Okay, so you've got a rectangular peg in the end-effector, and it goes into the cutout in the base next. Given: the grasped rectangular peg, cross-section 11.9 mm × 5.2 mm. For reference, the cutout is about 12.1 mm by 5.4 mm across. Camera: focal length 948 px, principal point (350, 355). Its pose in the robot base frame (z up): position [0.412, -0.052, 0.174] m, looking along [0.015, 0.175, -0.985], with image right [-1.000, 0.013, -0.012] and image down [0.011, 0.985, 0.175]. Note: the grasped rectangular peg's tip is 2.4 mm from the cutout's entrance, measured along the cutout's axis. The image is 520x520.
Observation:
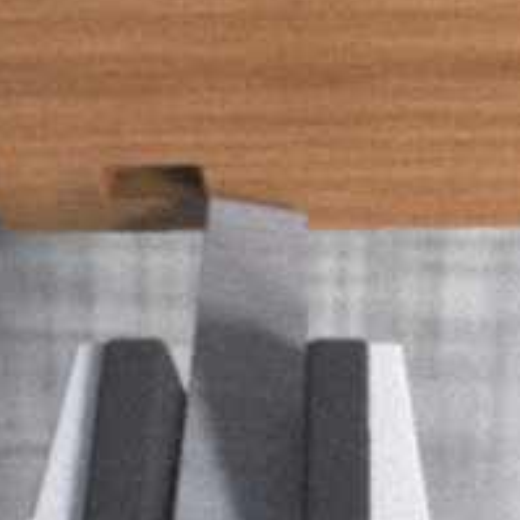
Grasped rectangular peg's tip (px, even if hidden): (256, 219)
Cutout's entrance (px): (151, 186)
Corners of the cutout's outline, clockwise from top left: (97, 170), (197, 168), (203, 201), (107, 202)
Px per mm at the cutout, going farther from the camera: 5.9
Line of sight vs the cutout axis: 44 degrees
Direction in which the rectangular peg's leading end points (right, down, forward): [-0.03, -0.72, 0.69]
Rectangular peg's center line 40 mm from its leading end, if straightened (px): (232, 506)
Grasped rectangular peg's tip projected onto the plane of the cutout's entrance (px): (257, 205)
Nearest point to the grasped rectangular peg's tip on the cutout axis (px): (149, 199)

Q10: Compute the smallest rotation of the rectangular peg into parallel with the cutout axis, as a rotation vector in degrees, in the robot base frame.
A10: [-6, 1, -1]

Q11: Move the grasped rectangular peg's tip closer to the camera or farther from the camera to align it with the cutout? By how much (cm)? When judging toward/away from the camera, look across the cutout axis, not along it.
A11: Closer, 0.1 cm

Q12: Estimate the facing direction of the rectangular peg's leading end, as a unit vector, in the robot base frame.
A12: [0.03, -0.59, -0.80]

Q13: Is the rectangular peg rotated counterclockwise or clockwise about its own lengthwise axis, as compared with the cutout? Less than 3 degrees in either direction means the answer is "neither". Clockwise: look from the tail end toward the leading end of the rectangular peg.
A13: Clockwise

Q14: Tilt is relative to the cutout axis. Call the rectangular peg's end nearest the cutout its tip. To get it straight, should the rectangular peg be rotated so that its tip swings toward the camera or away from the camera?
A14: Toward the camera

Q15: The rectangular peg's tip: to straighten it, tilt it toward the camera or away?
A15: Toward, by 7°.

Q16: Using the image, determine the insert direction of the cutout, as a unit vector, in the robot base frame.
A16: [0.00, -0.68, -0.73]

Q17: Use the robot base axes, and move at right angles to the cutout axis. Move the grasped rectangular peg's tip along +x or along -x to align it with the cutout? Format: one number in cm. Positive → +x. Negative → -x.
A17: 1.3

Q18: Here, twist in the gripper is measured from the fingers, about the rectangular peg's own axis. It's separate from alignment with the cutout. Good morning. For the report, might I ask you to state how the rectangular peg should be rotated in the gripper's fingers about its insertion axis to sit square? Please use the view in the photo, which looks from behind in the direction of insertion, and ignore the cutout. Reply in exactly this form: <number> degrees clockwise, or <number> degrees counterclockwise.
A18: 13 degrees counterclockwise

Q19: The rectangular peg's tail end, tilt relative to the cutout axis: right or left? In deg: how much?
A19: 0 degrees

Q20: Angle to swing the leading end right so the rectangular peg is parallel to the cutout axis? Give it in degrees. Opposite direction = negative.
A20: 0
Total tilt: 7 degrees
